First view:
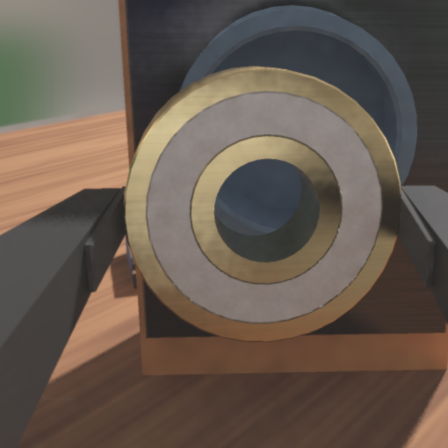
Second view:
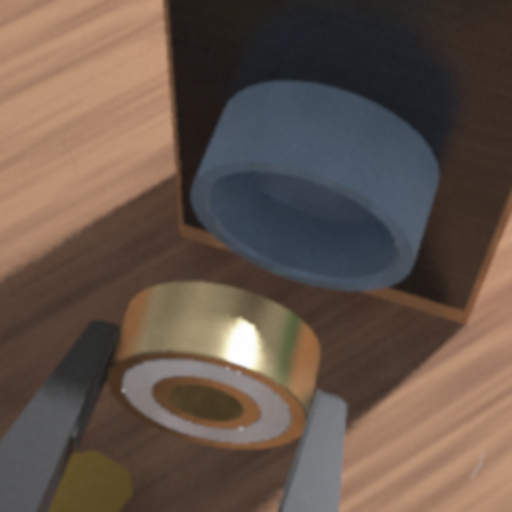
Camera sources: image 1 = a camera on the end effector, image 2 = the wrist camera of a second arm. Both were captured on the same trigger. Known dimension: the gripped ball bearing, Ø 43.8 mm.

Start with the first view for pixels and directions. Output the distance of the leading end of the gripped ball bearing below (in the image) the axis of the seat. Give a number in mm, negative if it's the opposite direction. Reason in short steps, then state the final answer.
Leading end at (255, 190), seat at (296, 135)
Gap along the axis ≈ 28.9 mm
Pushed straight in, it lands at (256, 151)
Its miss has a component of 15.7 px down in the image
Scale that way ≈ 4.48 px/mm
Offset = 15.7 / 4.48 = 3.5 mm
So: 3.5

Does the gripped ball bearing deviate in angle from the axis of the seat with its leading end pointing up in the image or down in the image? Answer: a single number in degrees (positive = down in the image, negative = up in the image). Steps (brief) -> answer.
Leading end at (255, 190)
10 mm back along its center line: (262, 202)
If it were straight, that would be at (255, 208)
The difference has a component of 5.4 px up in the image
At about 5.76 px/mm, that's 5.4 / 5.76 = 0.9 mm
Its tail end leans asin(0.9 / 10) = 5° that way, so its leading end points down in the image
So: 5

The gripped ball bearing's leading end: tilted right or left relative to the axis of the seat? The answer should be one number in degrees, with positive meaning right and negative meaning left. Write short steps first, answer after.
Leading end at (255, 190)
10 mm back along its center line: (262, 202)
If it were straight, that would be at (255, 208)
The difference has a component of 7.4 px right
At about 6.07 px/mm, that's 7.4 / 6.07 = 1.2 mm
Its tail end leans asin(1.2 / 10) = 7° that way, so its leading end points left
So: -7
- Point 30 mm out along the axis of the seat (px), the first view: (304, 172)
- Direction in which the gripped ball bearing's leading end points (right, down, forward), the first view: [-0.17, -0.20, 0.97]
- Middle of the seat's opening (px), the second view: (300, 230)
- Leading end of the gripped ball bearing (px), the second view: (222, 336)
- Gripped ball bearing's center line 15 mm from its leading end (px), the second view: (207, 396)
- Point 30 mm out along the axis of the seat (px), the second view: (258, 346)
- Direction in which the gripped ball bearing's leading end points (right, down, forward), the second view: [0.21, -0.79, 0.57]
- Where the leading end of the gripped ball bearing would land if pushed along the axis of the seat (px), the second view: (263, 226)
